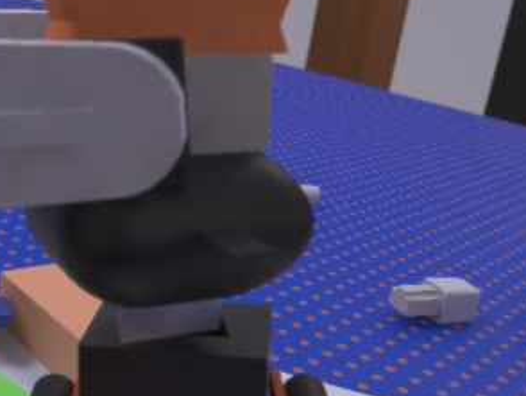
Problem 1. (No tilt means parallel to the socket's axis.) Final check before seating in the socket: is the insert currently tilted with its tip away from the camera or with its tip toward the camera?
It is tilted with its tip 3° toward the camera.

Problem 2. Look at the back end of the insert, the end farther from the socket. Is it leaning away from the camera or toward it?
Away

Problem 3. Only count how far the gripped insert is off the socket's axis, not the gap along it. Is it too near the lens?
Yes

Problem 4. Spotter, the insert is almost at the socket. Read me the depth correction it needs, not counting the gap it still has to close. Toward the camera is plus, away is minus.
-4.2 mm

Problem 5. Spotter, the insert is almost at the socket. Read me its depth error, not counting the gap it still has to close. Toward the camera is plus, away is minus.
+4.2 mm

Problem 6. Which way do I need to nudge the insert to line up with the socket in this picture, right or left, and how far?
Right, 2.2 mm

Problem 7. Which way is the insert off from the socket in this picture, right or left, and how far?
Left, 2.2 mm

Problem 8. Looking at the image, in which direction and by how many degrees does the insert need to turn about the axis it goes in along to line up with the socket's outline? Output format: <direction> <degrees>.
clockwise 31
